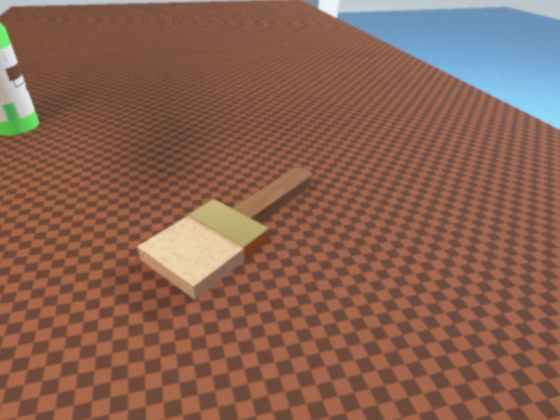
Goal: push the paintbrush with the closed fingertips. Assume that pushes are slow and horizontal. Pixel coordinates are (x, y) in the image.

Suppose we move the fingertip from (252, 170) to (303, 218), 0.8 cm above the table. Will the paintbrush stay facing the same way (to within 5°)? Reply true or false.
false
